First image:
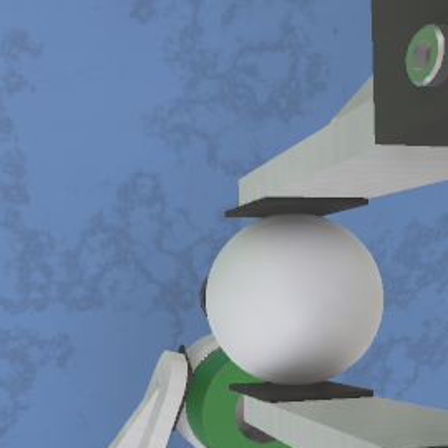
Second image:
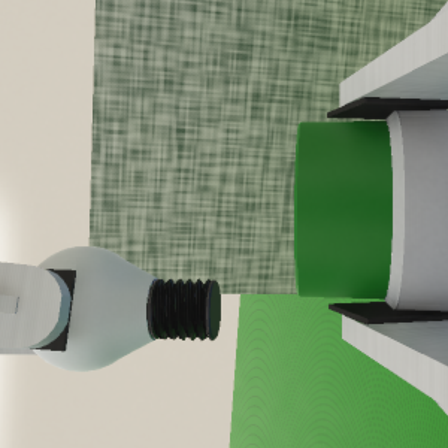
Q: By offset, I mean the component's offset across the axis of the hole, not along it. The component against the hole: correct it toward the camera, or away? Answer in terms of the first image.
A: away
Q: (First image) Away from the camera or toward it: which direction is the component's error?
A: Toward the camera.
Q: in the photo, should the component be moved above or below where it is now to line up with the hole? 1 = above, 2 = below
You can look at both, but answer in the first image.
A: 2
